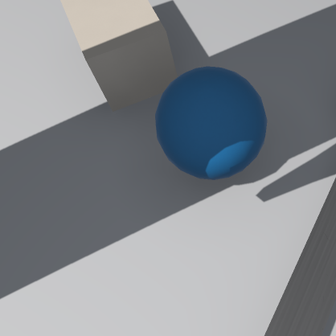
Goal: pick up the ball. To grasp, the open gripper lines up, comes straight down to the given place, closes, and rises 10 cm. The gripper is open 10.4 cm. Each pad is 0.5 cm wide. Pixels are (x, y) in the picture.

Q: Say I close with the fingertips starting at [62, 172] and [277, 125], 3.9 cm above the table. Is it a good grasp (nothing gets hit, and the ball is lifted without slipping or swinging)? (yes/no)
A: no
